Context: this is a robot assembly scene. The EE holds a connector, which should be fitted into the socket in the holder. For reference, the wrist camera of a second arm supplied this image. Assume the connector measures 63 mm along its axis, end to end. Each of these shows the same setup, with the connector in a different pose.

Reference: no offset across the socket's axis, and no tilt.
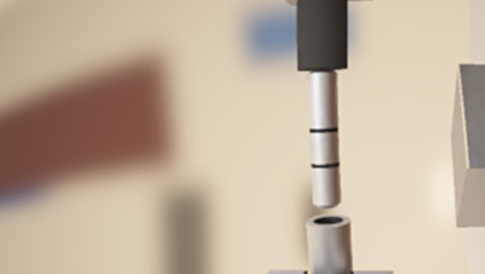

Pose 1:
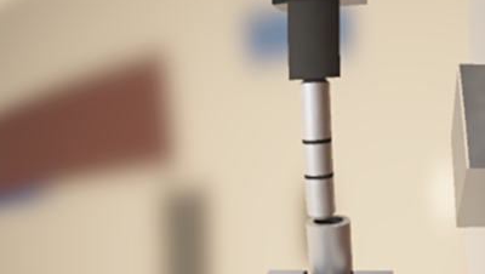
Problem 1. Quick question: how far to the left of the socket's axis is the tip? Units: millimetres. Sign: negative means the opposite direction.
1

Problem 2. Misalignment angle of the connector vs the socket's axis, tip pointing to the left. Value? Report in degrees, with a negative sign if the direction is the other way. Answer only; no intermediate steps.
-1

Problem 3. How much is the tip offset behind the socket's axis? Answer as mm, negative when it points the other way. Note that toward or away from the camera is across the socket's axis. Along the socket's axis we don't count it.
-1

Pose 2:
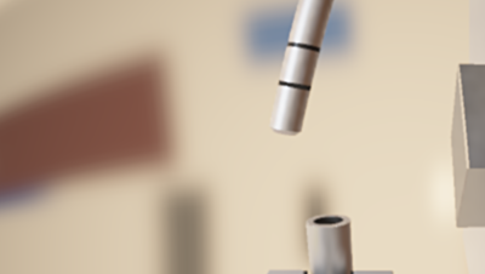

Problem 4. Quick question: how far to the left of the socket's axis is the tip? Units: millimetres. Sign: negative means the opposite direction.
8

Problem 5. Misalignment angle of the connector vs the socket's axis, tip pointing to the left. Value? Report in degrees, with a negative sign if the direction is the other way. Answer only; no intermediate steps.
14

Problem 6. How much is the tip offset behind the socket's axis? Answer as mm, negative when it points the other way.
-8

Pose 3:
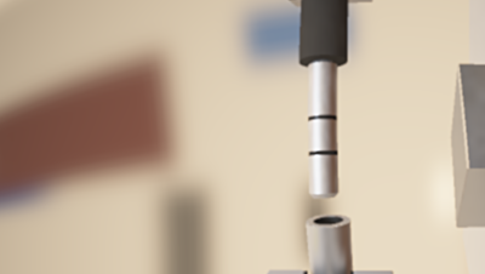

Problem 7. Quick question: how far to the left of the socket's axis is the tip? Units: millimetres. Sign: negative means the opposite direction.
1

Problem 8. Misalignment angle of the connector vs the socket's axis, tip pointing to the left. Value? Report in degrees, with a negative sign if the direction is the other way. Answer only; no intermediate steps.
1

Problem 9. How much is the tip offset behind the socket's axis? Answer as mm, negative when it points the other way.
-2

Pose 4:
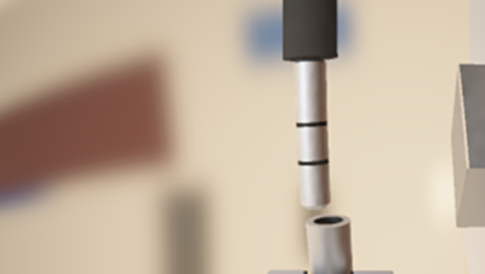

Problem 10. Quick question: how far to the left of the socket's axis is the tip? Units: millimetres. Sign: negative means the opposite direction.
2

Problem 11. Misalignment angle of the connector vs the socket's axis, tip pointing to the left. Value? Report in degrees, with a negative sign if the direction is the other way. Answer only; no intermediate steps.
0

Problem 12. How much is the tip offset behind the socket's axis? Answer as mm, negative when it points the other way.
-7

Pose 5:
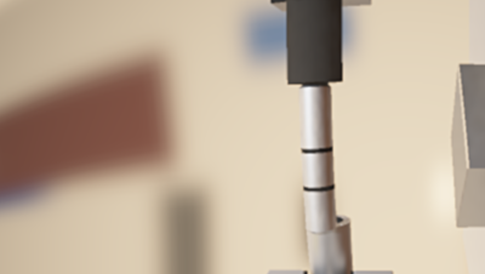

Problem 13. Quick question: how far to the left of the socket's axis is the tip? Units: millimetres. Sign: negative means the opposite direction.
2

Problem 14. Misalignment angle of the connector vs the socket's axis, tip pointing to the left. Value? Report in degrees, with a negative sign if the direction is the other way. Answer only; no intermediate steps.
0

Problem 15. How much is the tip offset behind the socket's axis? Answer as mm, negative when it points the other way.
-8

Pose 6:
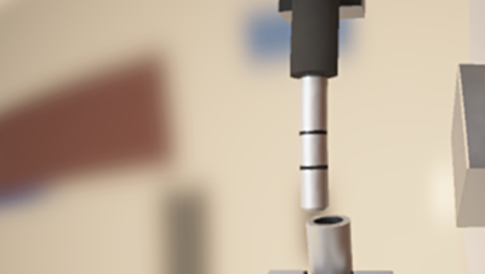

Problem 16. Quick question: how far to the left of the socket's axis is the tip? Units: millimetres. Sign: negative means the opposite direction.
3

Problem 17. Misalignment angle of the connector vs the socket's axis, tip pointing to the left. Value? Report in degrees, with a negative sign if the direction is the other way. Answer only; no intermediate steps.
2

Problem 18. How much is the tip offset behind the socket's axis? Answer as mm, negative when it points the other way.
0

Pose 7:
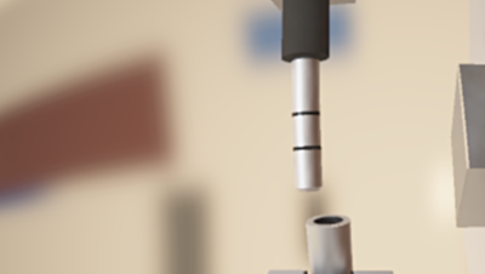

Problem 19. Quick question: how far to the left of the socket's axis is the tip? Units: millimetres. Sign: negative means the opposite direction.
4

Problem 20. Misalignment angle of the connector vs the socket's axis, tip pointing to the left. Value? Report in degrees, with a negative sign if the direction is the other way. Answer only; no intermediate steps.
1
